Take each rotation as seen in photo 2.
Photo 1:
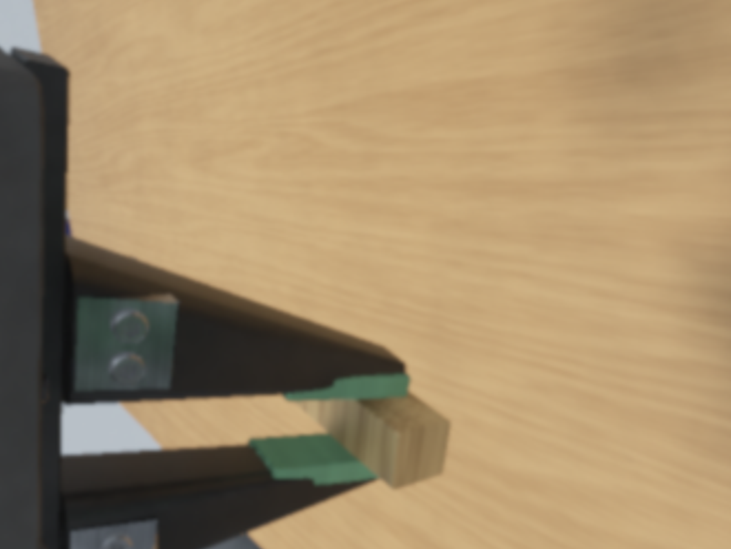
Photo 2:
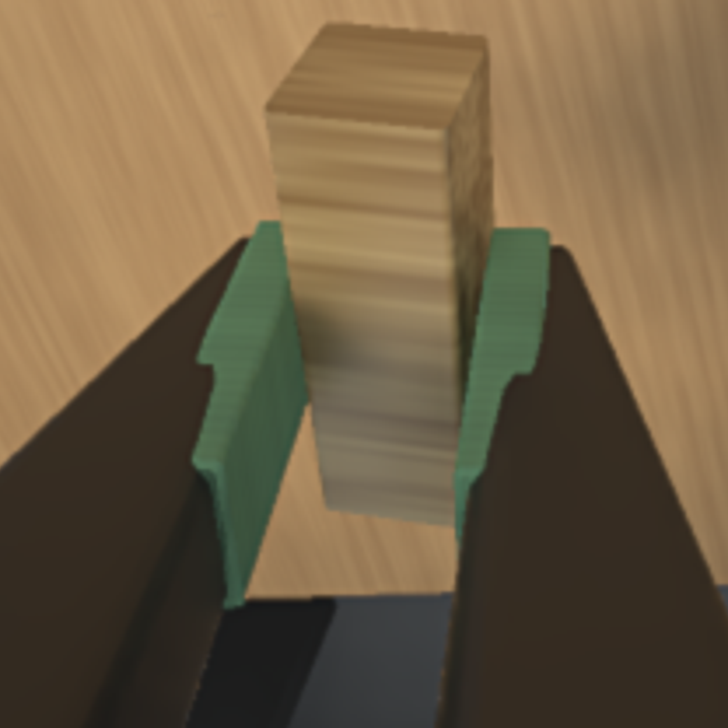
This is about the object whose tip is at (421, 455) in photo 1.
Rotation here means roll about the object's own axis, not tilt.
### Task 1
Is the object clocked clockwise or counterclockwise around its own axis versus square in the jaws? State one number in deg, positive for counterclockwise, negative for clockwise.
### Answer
-8.0

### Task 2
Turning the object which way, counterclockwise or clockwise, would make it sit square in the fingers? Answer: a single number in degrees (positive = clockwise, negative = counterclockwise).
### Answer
-8.0
